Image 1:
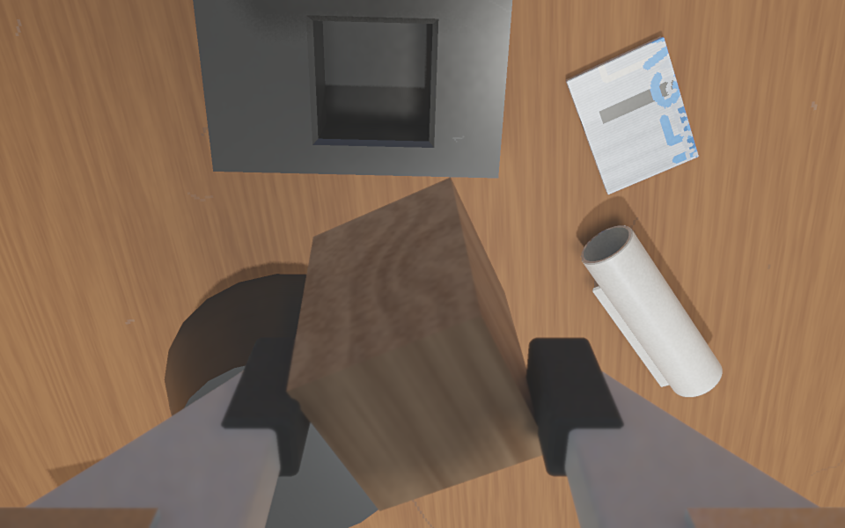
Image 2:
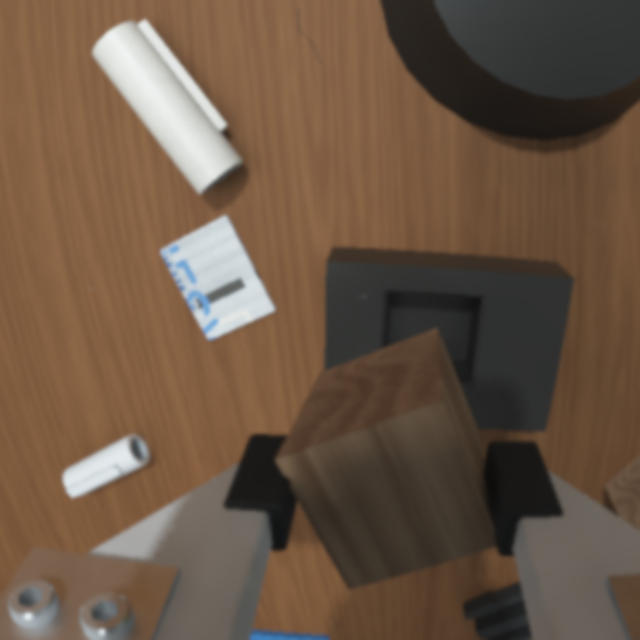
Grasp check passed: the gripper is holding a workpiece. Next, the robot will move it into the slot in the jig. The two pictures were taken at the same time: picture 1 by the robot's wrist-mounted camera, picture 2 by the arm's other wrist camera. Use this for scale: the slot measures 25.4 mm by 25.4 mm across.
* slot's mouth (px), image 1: [372, 84]
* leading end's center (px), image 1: [412, 265]
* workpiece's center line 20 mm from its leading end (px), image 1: [419, 356]
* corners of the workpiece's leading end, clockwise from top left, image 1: [313, 236], [450, 177], [504, 292], [379, 341]
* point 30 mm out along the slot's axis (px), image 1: [362, 116]
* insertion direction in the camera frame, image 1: [0.00, -0.44, 0.90]
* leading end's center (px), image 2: [401, 406]
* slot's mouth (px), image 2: [431, 340]
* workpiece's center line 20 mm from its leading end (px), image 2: [395, 463]
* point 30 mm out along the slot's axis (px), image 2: [438, 391]
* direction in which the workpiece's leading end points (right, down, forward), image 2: [0.05, -0.33, 0.94]
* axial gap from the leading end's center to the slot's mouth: 62.3 mm
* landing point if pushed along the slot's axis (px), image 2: [399, 291]
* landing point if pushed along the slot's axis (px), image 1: [415, 145]
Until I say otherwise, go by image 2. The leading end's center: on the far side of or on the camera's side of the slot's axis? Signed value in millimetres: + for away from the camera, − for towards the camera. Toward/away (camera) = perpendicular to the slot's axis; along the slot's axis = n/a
-14.9
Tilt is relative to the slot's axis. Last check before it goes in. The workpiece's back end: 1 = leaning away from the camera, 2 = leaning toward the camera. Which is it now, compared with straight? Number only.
2
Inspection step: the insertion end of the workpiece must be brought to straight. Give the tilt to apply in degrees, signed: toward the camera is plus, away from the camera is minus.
7°
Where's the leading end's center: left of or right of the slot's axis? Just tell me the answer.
left
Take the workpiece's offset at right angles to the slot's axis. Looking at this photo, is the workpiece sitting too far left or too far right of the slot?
It's sitting too far left.
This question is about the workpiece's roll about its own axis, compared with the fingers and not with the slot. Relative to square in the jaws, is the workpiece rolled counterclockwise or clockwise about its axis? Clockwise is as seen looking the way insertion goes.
counterclockwise
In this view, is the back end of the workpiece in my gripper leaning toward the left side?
Yes
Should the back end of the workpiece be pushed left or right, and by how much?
Right, 2°
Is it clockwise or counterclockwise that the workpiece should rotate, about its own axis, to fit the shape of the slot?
clockwise
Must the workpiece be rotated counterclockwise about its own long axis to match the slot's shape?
no
